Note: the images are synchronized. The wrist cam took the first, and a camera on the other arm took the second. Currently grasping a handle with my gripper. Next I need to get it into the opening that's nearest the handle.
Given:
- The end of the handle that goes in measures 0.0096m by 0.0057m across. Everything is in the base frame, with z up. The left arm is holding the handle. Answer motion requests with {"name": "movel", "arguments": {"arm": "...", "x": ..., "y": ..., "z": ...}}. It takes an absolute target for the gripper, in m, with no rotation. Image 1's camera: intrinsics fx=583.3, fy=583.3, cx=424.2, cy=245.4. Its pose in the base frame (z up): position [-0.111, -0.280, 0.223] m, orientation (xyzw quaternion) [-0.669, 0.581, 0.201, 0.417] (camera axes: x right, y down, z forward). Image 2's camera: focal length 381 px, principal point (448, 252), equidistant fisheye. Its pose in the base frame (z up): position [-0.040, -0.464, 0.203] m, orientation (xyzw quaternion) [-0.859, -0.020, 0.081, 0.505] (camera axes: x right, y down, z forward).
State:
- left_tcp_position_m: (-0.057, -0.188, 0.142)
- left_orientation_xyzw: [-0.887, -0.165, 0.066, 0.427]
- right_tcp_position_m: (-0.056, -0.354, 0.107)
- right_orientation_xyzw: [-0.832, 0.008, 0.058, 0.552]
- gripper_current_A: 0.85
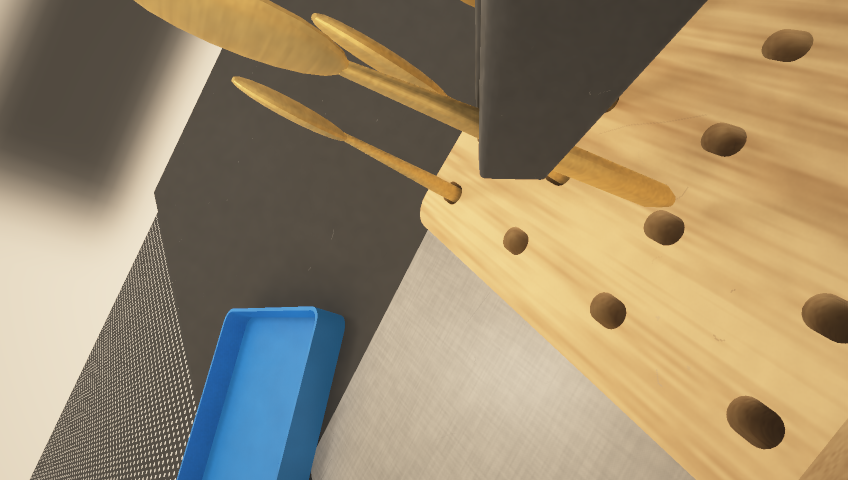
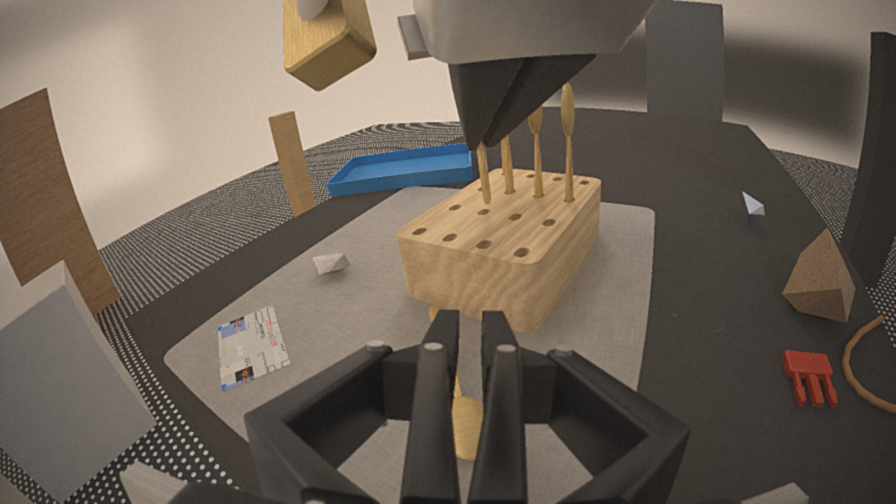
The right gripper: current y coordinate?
-0.354 m

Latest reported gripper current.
0.85 A

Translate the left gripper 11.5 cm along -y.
{"name": "movel", "arguments": {"arm": "left", "x": -0.057, "y": -0.303, "z": 0.142}}
